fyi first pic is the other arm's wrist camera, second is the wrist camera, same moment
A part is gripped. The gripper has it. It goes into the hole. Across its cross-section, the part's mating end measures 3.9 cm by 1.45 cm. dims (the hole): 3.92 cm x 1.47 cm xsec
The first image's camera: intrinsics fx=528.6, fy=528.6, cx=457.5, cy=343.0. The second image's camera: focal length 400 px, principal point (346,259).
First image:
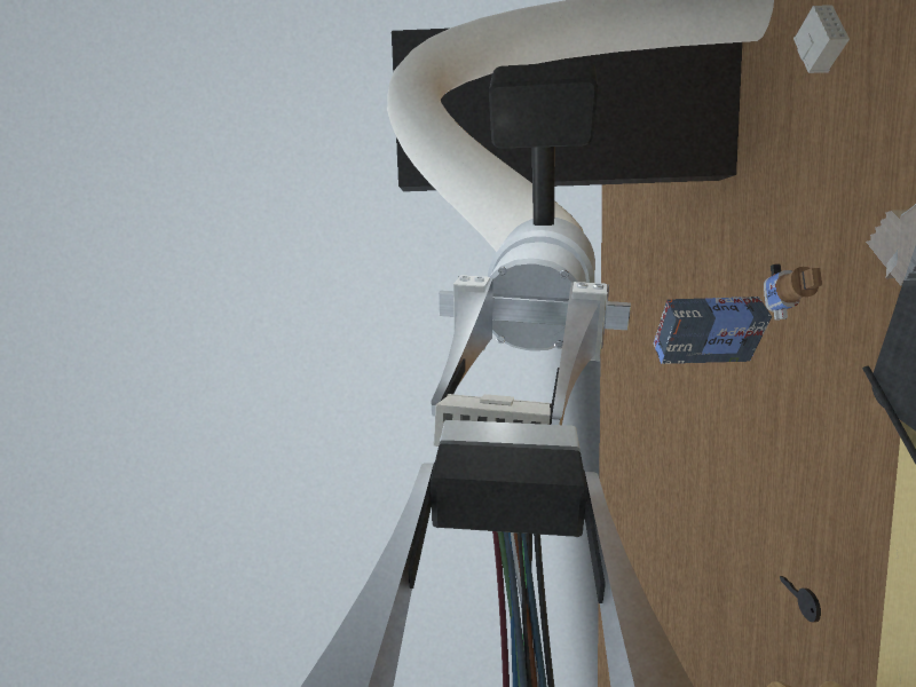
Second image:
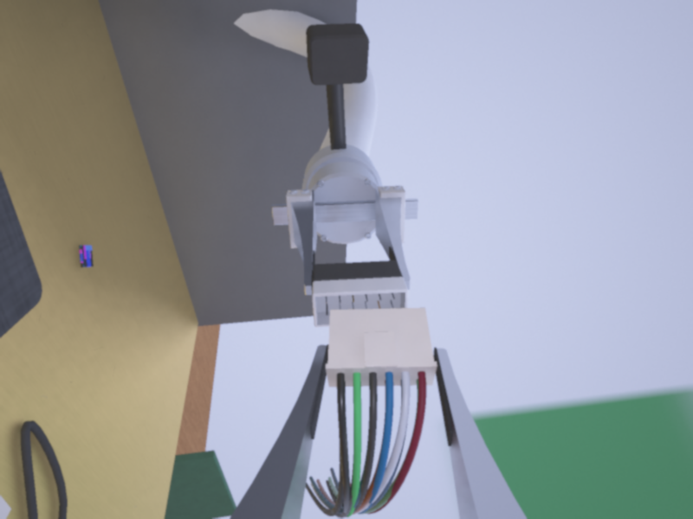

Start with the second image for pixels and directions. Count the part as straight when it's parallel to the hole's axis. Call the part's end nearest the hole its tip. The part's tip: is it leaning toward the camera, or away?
toward
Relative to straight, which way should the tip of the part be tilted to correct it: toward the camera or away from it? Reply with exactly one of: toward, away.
away
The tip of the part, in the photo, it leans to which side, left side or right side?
right
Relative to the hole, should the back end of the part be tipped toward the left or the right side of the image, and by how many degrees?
Toward the right side, 7 degrees
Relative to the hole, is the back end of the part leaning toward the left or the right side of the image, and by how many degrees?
Toward the left side, 7 degrees
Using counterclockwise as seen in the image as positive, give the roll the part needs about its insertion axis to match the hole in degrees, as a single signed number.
-2
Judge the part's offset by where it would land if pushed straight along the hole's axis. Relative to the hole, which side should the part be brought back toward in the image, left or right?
Left
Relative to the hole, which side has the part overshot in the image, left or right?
Right
